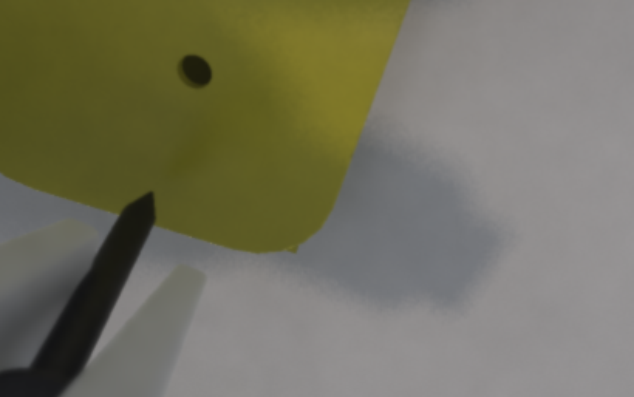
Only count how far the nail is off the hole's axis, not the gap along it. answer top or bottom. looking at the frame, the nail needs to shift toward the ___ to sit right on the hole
top

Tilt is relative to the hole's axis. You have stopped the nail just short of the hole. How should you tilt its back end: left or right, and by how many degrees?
Left, 6°

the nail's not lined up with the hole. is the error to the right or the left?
to the left

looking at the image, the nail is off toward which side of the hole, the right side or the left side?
the left side

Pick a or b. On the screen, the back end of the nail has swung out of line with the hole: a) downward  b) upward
a

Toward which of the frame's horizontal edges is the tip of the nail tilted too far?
Toward the top edge

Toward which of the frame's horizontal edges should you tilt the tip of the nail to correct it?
Toward the bottom edge
